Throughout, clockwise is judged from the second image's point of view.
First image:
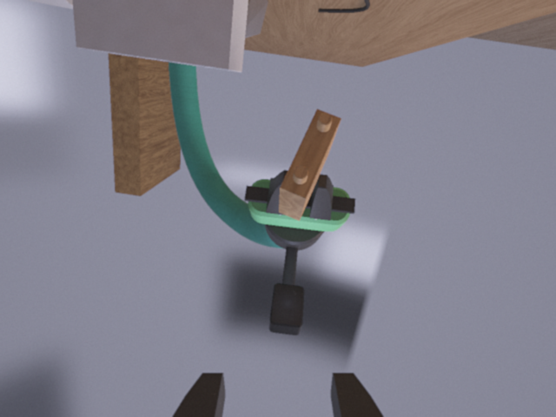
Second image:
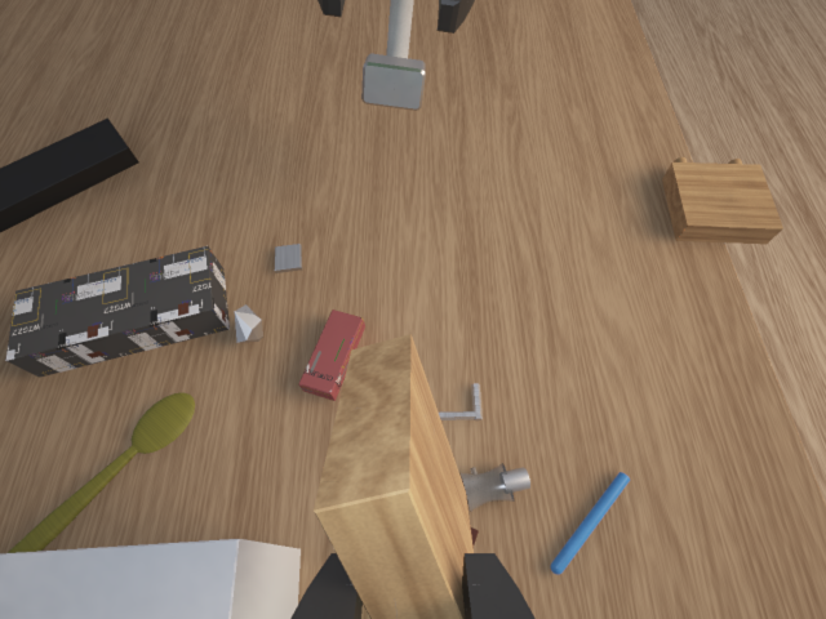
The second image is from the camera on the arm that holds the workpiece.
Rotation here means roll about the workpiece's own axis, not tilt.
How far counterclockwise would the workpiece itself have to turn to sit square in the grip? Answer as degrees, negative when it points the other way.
-17
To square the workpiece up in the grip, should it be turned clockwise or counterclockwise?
clockwise
